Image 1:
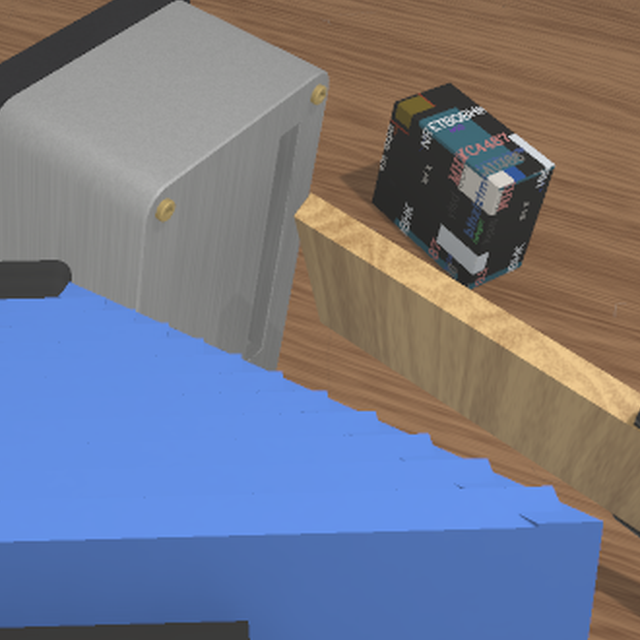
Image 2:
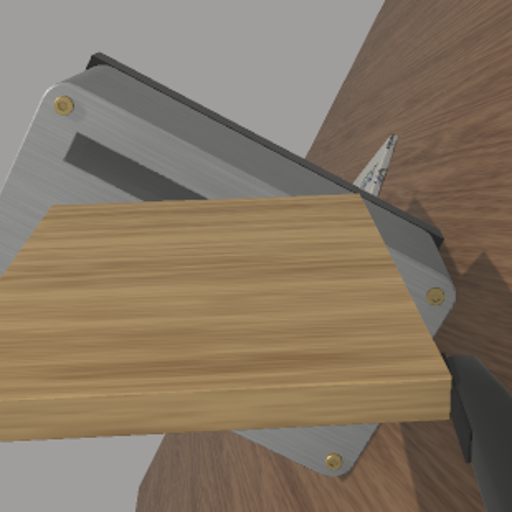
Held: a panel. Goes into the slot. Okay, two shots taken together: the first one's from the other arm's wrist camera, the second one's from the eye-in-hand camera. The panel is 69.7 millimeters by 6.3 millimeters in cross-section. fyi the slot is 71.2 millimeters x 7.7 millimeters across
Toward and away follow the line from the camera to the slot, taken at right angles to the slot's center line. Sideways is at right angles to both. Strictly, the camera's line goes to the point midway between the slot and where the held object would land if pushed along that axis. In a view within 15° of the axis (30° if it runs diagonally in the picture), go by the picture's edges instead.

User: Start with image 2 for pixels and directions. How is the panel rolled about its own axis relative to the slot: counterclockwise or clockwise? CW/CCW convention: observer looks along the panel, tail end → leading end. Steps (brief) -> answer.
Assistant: Across its leading end, its midline runs from [53, 218] to [359, 206]
Matched to the slot, that would run from [66, 144] to [340, 276]
So it's rolled about 29° counterclockwise
So: counterclockwise
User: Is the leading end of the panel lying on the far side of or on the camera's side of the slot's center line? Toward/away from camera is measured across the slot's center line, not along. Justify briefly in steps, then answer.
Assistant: Image 2: leading end at [208, 212], slot at [205, 215]
Image 1: leading end at [315, 263], slot at [270, 252]
Let g be the gap along the axis, d the offset away from image 2's camera, and s the offset to the right in image 2
s ≈ 0.3 mm
In image 2 it looks -0.9 mm out along the axis: 0.29 g + 0.96 d = -0.9
In image 1 it looks 10.2 mm out along the axis: 0.93 g - 0.23 d + 0.28 s = 10.2
Solving: g = 9.9 mm, d = -3.9 mm
So: camera's side
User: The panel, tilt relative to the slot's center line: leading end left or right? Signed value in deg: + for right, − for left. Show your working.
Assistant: Leading end at [208, 212]
50 mm back along its center line: [199, 293]
If it were straight, that would be at [176, 287]
The difference has a component of 23.0 px right
At about 5.73 px/mm, that's 23.0 / 5.73 = 4.0 mm
Its tail end leans asin(4.0 / 50) = 5° that way, so its leading end points left
So: -5
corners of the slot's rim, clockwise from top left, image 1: [280, 137], [301, 121], [262, 348], [244, 365]
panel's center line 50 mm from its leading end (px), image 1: [506, 385]
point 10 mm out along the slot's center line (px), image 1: [306, 272]
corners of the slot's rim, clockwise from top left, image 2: [76, 132], [342, 268], [327, 294], [63, 160]
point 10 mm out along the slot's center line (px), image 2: [200, 227]
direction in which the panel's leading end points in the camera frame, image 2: [-0.06, -0.30, 0.95]
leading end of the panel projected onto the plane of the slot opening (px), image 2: [212, 201]
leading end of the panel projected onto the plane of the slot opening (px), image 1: [280, 243]
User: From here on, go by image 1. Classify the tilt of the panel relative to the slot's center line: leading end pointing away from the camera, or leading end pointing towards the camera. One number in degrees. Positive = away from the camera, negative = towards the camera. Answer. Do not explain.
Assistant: -4
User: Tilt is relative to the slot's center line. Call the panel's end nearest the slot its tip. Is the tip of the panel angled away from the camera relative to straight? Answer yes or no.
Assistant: no
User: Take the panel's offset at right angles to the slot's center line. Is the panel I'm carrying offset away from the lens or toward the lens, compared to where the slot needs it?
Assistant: It's offset away from the lens.
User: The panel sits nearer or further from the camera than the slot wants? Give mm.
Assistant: Further, 2.7 mm.
